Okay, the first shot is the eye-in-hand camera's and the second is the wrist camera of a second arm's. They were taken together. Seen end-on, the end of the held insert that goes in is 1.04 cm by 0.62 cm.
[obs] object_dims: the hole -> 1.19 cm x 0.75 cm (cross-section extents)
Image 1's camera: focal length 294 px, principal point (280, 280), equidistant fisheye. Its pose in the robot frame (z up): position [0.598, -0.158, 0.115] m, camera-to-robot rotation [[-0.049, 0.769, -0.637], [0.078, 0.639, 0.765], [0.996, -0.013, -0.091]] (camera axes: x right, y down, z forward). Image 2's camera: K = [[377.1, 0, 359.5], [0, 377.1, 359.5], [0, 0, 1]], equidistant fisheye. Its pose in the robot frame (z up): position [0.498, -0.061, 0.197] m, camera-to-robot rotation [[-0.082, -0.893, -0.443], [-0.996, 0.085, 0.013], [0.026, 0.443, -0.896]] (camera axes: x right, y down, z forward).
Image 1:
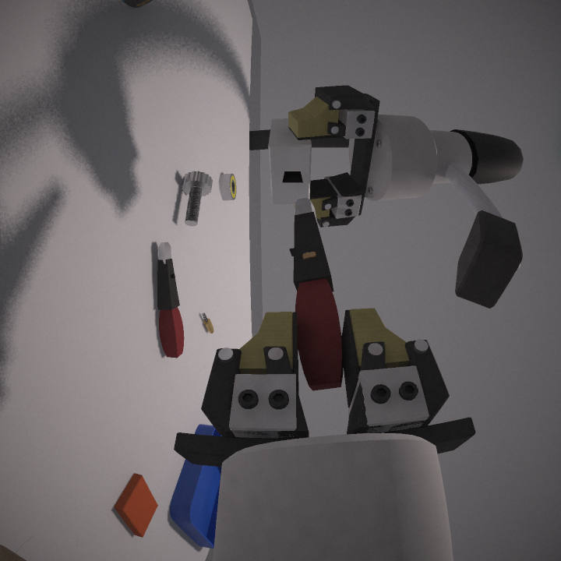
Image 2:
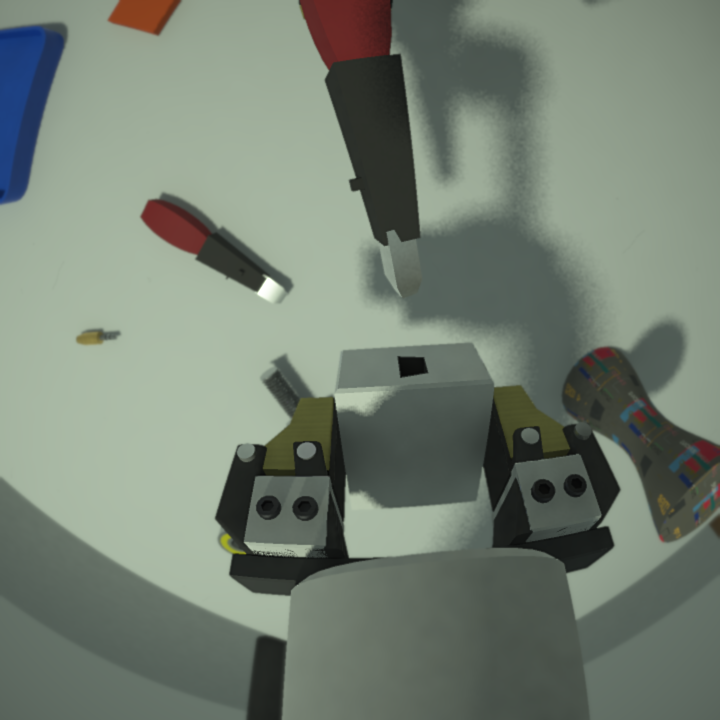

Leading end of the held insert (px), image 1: (302, 201)
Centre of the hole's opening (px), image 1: (292, 176)
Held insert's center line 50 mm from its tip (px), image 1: (314, 284)
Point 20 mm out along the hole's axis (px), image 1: (293, 196)
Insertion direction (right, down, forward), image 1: [0.02, -0.77, 0.64]
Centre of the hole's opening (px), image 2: (412, 365)
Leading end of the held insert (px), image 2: (406, 291)
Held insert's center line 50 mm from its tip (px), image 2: (360, 71)
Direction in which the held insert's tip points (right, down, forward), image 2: [0.21, 0.83, 0.51]
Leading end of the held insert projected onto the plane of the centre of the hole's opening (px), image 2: (408, 375)
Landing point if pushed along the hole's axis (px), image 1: (301, 179)
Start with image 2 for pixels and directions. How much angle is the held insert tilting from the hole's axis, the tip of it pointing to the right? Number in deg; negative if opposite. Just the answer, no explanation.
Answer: 7
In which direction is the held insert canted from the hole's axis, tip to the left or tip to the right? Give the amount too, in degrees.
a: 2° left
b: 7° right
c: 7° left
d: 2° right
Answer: b
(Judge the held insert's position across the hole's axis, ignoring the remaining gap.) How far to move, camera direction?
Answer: 5.0 mm away from the camera.
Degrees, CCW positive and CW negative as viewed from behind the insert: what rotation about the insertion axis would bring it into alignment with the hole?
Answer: -12°
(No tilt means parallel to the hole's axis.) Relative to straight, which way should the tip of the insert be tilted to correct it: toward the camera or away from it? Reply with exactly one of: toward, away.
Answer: toward
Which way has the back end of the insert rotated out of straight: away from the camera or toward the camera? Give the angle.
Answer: Toward the camera, 4°
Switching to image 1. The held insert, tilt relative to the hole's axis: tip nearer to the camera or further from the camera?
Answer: Nearer
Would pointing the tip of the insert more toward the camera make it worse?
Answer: Yes
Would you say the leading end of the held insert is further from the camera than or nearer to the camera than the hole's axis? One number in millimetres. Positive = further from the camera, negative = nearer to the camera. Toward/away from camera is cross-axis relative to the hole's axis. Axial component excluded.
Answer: 1.7
